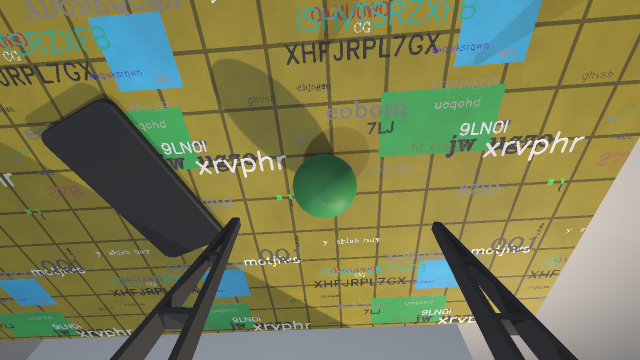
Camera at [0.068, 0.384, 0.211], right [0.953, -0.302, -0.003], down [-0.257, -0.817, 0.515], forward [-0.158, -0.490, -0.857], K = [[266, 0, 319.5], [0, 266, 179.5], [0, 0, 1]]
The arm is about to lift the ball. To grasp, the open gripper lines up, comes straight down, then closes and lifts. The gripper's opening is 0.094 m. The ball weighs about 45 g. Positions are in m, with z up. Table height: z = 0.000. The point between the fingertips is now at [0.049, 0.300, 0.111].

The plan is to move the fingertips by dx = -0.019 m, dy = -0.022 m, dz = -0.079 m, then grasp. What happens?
It's held firmly, and lifts cleanly.

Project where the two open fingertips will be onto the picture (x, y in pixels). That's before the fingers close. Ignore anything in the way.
[257, 182] and [375, 185]

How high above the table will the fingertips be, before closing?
0.032 m
